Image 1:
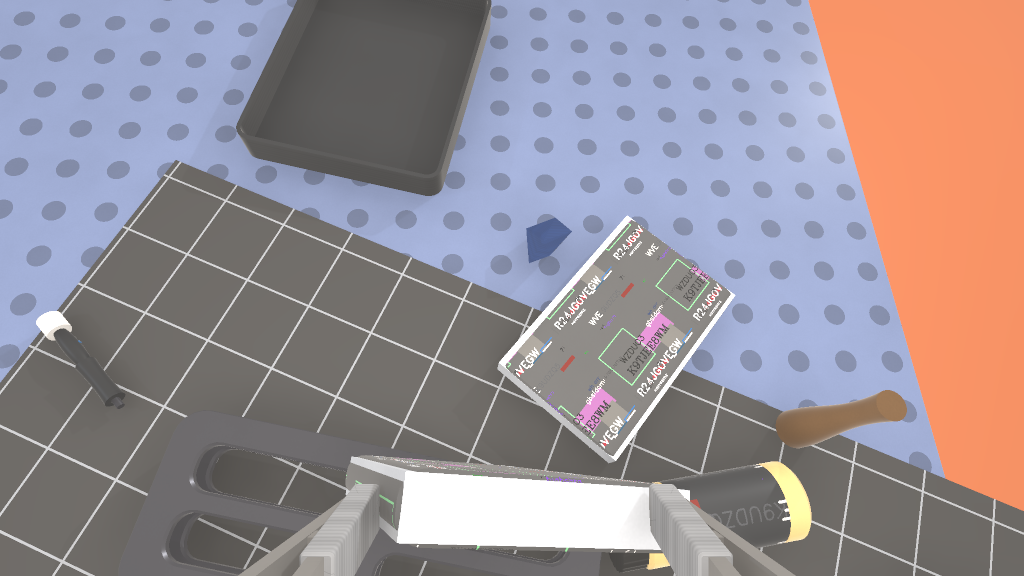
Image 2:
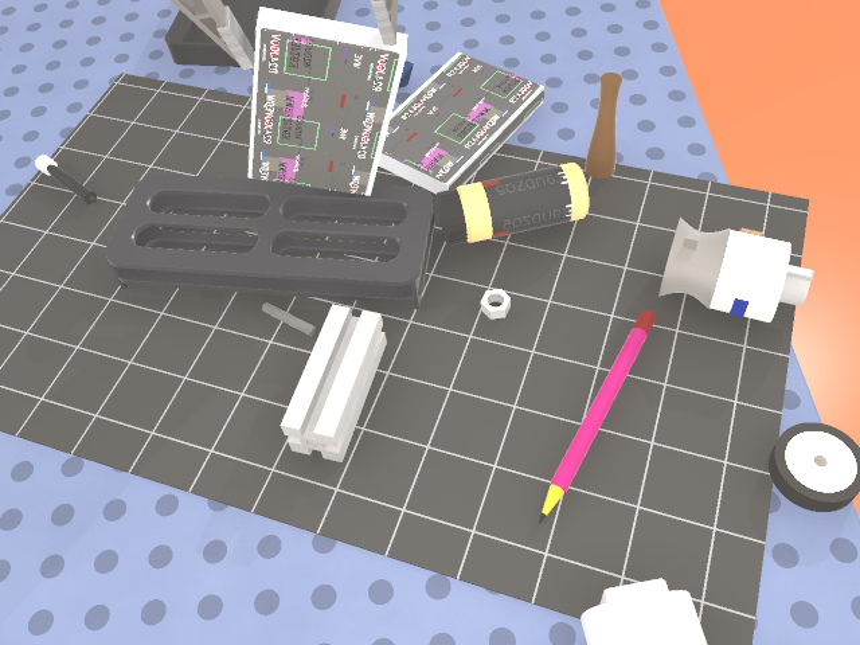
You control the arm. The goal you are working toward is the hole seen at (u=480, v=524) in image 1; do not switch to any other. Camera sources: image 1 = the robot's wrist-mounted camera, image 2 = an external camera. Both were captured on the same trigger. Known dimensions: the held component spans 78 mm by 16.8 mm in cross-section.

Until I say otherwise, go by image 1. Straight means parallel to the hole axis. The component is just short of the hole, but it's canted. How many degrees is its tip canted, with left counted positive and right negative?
+17°
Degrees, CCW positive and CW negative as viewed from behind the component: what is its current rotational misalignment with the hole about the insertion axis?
8°
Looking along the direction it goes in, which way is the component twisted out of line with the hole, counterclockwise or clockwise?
It's twisted 8° counterclockwise out of line.
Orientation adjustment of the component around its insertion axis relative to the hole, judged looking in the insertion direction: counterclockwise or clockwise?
clockwise
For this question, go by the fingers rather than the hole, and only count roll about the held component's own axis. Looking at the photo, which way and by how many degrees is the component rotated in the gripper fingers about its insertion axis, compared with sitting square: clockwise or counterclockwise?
clockwise, 5°
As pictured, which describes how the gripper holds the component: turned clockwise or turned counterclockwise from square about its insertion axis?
It's held turned clockwise from square.
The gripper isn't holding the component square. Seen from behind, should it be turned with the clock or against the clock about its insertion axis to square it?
It should be turned against the clock.
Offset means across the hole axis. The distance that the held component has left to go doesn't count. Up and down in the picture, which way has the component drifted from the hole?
Up
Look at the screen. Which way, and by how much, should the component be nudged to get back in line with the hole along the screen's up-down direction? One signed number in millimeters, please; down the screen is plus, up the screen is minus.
+17.6 mm
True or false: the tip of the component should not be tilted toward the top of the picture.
True
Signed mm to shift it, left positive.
-19.4 mm
